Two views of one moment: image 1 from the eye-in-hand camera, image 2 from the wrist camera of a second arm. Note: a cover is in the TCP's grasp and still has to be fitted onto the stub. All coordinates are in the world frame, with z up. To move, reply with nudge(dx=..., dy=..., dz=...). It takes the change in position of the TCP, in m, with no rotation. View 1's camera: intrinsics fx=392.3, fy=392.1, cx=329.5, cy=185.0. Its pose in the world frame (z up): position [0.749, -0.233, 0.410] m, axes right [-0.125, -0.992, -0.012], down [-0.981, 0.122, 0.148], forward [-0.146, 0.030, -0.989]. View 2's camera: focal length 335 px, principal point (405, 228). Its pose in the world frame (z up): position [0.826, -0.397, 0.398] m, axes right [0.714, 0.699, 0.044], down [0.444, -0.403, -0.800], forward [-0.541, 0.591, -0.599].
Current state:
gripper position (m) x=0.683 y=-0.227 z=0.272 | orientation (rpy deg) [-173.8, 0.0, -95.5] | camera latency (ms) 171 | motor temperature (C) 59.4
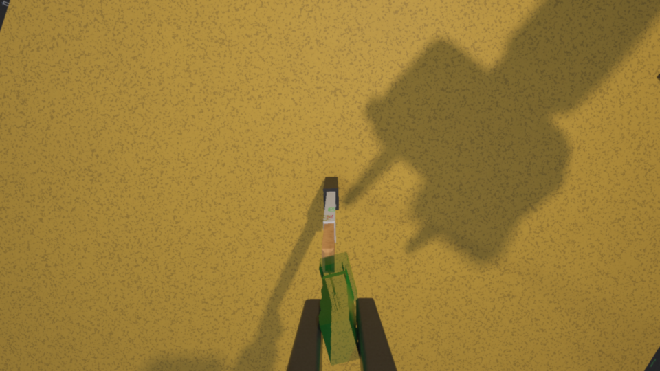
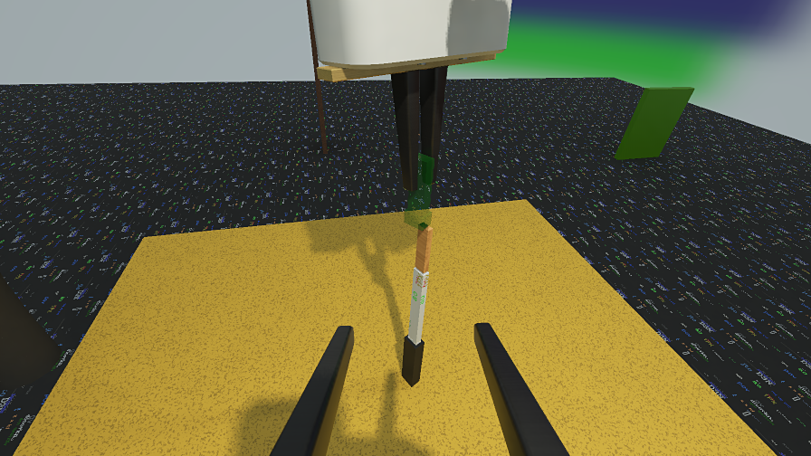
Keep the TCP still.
nudge(dx=0.000, dy=0.000, dz=0.000)

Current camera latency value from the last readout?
171 ms
